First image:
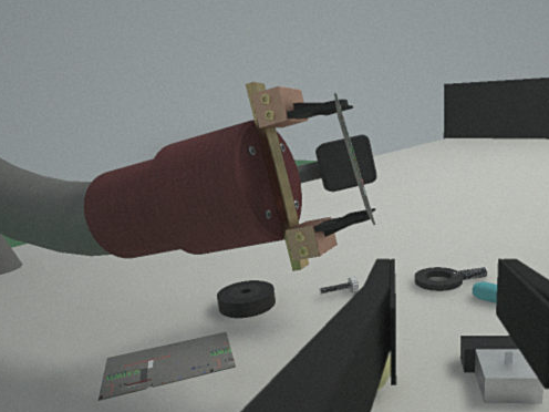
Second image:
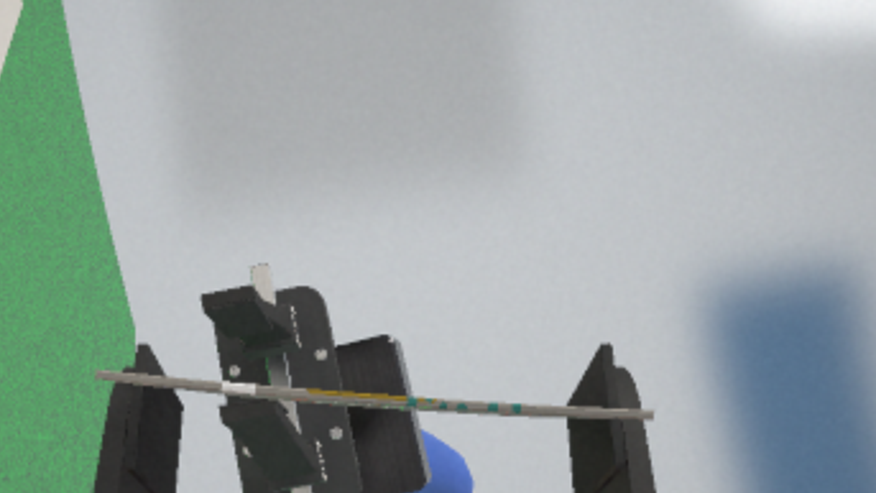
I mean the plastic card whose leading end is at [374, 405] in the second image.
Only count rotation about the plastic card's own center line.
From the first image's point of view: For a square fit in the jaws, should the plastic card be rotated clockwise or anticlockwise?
Clockwise
